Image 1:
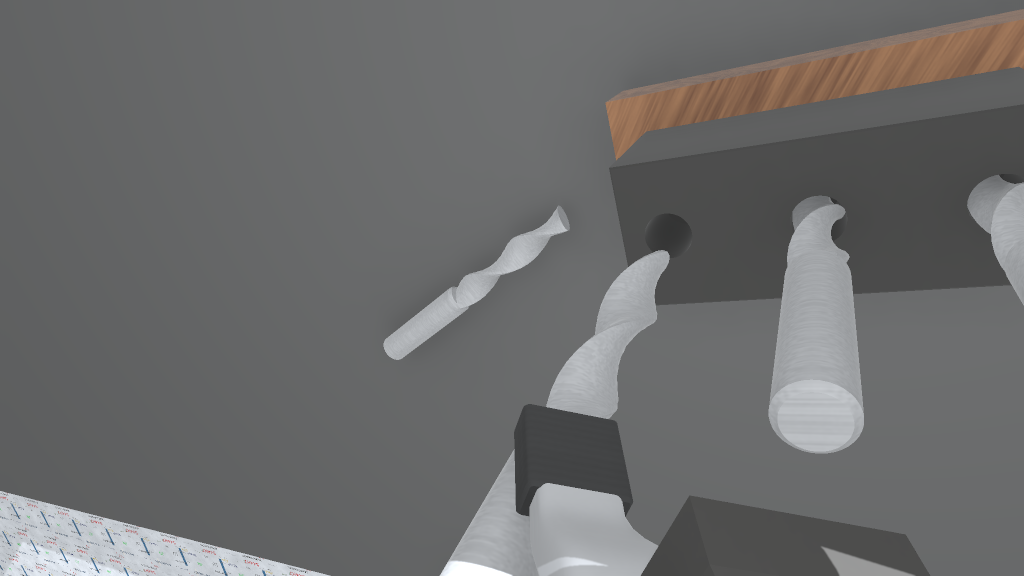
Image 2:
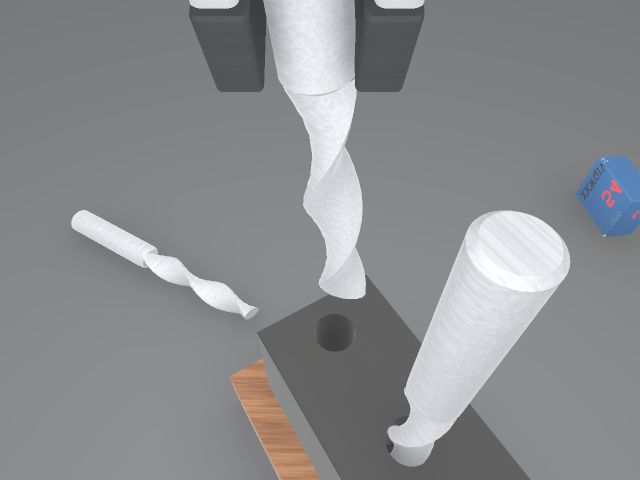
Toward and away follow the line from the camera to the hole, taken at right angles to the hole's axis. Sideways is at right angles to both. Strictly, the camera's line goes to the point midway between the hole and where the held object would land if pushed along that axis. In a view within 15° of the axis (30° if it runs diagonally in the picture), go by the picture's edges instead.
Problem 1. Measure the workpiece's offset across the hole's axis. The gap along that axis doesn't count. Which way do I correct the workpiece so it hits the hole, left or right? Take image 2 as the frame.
left

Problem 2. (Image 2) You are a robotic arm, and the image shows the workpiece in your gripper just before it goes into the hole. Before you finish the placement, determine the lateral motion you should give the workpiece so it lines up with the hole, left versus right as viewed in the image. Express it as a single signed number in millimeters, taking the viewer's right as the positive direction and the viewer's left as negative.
-1.5 mm

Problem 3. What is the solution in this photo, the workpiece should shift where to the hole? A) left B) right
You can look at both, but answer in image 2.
A

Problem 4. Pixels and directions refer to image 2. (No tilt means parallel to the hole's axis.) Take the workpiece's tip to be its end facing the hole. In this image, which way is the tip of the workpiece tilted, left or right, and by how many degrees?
Right, 5.6 degrees

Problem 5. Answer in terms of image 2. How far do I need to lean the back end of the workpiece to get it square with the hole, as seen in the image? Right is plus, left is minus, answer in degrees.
5.6°
